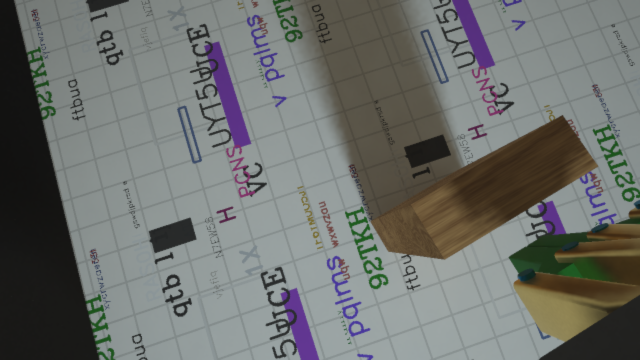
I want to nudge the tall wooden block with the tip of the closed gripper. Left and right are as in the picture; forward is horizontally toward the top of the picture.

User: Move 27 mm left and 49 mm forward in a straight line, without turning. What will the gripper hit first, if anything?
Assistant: The tall wooden block
